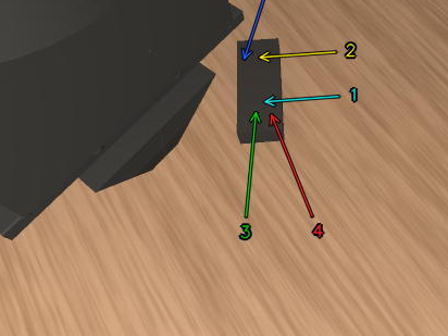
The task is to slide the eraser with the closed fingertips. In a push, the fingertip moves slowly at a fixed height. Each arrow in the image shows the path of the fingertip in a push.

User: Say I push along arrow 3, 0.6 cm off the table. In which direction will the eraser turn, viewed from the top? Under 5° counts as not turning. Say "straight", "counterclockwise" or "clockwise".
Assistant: straight
